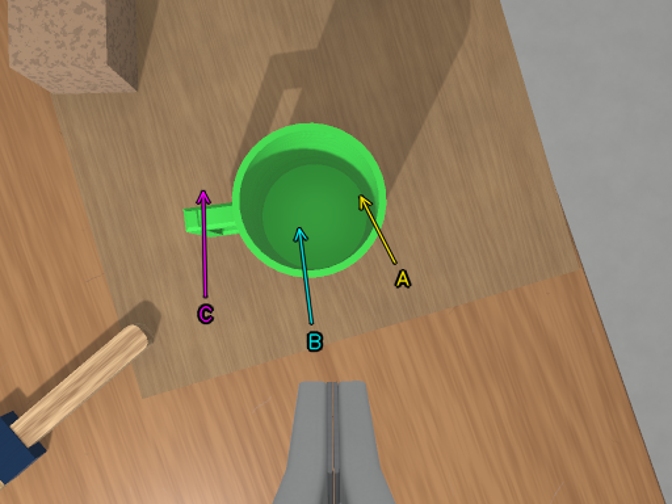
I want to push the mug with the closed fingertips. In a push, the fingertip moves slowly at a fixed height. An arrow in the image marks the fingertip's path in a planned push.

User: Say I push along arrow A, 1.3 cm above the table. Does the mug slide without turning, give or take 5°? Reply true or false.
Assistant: false
